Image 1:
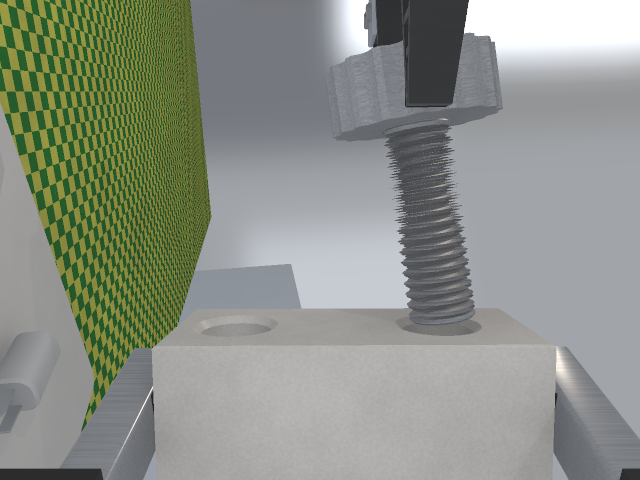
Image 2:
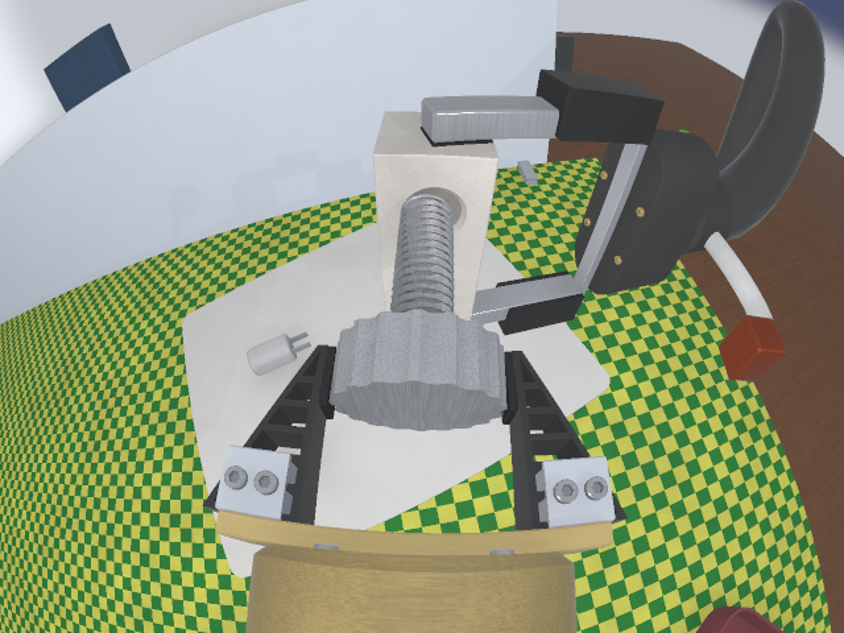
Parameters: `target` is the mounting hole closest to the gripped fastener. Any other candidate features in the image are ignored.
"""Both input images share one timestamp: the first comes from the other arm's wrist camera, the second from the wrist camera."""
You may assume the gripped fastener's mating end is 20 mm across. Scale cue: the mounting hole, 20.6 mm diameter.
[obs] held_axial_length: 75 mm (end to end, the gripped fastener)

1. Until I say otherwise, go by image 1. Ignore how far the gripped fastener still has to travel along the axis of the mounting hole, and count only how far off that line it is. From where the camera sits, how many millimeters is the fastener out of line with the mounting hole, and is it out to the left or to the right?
1.3 mm, to the right
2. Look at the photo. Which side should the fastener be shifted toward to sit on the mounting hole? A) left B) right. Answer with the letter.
A
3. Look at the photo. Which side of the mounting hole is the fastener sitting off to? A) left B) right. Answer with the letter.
B
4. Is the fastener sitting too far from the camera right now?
Yes
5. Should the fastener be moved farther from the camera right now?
No
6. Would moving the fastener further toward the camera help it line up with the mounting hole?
Yes
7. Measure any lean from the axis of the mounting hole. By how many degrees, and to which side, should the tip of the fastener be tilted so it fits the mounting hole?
8° to the left
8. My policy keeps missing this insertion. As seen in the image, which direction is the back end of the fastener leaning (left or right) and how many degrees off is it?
Left, 8 degrees
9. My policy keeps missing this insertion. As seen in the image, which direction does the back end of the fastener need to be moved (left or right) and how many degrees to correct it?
Right, 8 degrees
